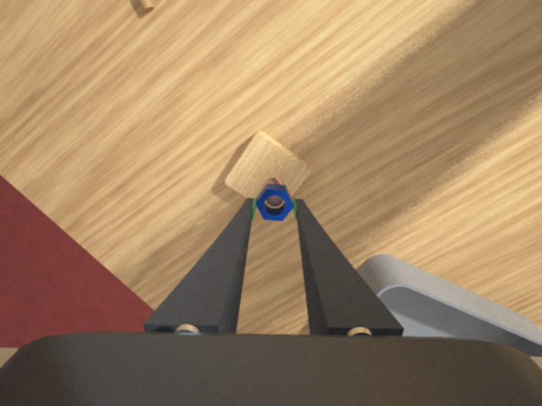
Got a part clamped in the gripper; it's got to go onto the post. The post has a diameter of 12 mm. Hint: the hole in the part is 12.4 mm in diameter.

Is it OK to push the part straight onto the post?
Yes. It's lined up and straight, so guide it straight on.
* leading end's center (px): (274,198)
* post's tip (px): (274,198)
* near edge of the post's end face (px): (274,189)
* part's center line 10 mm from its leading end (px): (274,205)
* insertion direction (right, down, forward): [0.01, -0.39, 0.92]
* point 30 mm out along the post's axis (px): (274,221)
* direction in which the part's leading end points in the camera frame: [0.01, -0.39, 0.92]
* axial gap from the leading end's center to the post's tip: 0.2 mm
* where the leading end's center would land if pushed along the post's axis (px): (274,198)
